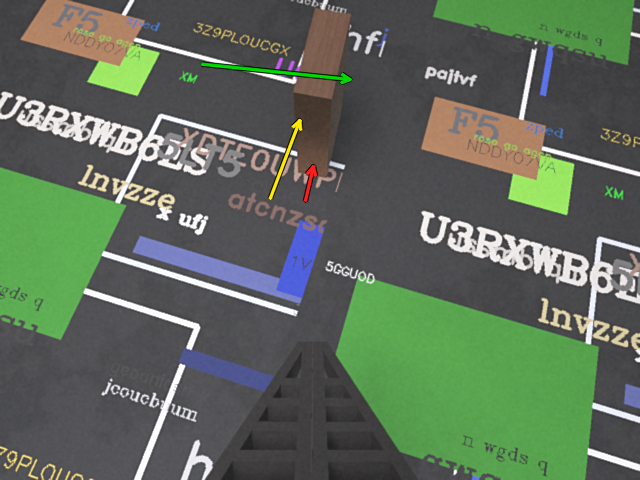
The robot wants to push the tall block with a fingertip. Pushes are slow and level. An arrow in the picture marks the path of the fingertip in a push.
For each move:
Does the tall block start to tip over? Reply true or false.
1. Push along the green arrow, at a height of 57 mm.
true
